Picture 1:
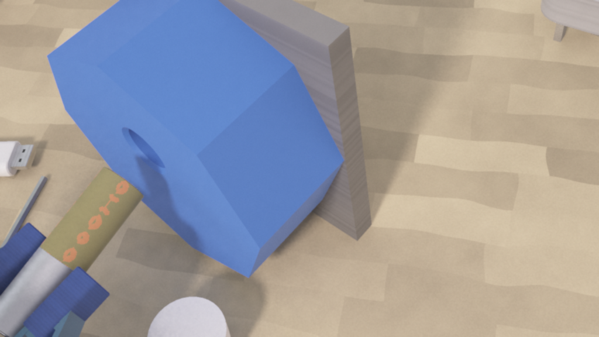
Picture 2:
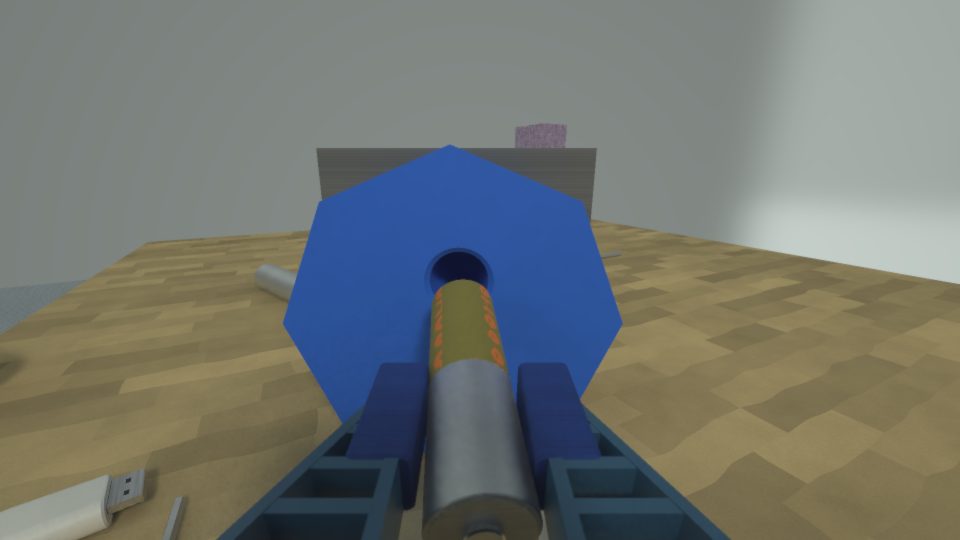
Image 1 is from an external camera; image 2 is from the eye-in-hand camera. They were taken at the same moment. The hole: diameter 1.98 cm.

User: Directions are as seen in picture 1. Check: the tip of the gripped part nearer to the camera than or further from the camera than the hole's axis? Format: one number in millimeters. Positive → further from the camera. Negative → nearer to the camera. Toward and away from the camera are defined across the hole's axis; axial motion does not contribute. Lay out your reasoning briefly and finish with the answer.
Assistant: Picture 1: tip at [124, 181], hole at [144, 151]
Picture 2: tip at [462, 305], hole at [458, 281]
Let g be the gap along the axis, d the offset away from picture 1's camera, and s the offset downward in picture 1
s ≈ 3.4 mm
In picture 1 it looks 12.8 mm out along the axis: 0.97 g + 0.25 d = 12.8
In picture 2 it looks 7.0 mm out along the axis: 0.3 g + 0.79 d + 0.53 s = 7.0
Solving: g = 12.7 mm, d = 1.7 mm
=> +1.7
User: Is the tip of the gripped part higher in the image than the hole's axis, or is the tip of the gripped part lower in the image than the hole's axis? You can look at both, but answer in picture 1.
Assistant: lower
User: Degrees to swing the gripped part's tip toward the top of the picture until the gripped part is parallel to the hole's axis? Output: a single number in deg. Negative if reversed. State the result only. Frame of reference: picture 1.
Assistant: -10
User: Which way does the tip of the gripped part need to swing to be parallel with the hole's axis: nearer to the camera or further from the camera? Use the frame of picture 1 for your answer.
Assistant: further
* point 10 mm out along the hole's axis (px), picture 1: [124, 168]
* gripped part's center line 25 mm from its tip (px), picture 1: [80, 236]
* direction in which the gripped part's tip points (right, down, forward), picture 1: [0.55, -0.79, 0.26]
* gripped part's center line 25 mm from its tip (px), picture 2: [467, 359]
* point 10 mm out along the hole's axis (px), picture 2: [457, 291]
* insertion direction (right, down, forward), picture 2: [0.00, -0.28, 0.96]
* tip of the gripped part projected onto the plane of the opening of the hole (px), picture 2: [463, 291]
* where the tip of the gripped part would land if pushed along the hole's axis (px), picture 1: [149, 158]
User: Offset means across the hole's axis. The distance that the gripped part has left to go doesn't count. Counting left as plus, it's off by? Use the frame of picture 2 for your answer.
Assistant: -1.8 mm
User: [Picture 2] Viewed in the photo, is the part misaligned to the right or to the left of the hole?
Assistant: Right
